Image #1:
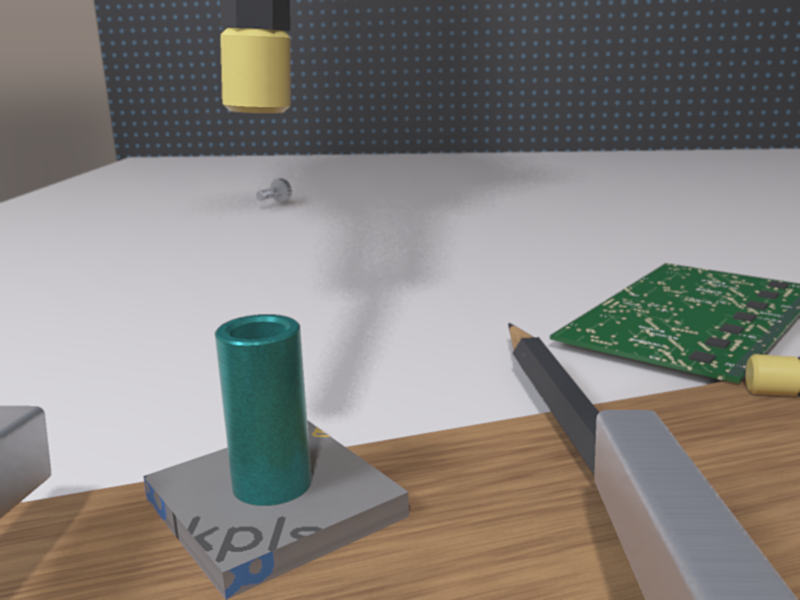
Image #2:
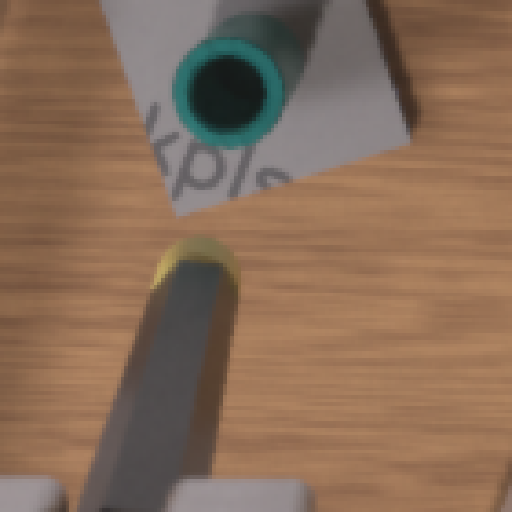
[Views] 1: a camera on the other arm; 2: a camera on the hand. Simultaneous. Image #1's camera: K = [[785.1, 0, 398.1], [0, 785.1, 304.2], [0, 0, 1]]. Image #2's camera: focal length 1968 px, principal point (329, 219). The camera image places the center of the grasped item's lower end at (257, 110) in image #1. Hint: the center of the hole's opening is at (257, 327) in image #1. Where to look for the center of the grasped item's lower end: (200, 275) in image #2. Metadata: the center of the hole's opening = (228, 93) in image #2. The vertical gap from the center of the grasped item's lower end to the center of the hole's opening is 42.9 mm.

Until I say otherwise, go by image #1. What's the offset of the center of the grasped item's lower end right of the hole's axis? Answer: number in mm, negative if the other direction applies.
3
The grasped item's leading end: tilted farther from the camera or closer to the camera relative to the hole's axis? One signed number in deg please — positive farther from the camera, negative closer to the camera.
-1
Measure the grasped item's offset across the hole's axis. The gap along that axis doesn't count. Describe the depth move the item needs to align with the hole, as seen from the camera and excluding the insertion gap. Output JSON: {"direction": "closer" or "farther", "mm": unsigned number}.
{"direction": "farther", "mm": 17}
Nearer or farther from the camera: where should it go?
farther
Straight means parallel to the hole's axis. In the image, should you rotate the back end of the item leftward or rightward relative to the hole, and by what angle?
Leftward, 4°
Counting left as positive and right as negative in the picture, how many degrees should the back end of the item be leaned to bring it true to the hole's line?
4°
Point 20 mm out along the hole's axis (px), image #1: (248, 228)
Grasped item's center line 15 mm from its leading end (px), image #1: (255, 11)
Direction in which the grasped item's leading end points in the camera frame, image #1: [-0.04, 0.95, 0.30]
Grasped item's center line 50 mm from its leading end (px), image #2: (172, 388)
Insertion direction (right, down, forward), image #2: [0.06, -0.20, 0.98]
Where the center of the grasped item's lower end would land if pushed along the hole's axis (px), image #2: (237, 208)
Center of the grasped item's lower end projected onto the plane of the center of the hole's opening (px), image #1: (277, 358)
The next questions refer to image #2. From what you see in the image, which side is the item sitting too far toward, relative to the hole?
The right
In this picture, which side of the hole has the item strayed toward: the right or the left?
It has strayed toward the right.
